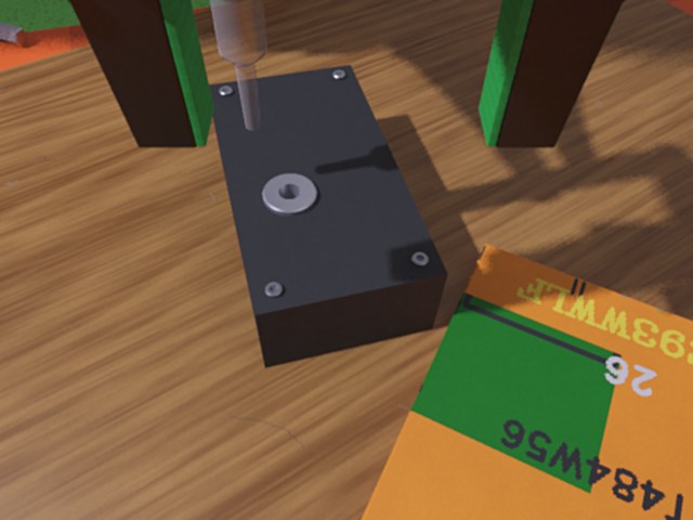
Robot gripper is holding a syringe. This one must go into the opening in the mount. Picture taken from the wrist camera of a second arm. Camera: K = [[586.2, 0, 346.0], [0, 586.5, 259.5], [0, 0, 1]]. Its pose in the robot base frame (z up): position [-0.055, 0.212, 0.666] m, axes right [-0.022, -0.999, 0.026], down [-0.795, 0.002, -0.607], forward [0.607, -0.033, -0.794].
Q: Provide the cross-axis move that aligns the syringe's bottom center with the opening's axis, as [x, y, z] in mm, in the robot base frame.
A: [-5.3, -8.3, 0.0]
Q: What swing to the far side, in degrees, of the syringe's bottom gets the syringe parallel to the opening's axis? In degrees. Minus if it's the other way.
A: -1
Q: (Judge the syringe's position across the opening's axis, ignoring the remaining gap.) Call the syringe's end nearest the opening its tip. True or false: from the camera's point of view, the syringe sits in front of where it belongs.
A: False
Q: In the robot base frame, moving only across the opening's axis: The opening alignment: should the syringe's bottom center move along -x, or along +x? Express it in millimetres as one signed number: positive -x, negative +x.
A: 5.3
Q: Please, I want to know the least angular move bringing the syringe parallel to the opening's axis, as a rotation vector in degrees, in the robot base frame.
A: [0, 1, 0]
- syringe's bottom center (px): (253, 125)
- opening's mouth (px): (289, 191)
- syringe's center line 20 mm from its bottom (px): (244, 56)
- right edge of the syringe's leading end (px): (260, 125)
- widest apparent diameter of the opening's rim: 22 px
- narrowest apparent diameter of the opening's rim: 16 px
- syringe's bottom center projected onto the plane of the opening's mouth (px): (259, 177)
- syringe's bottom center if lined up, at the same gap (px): (285, 139)
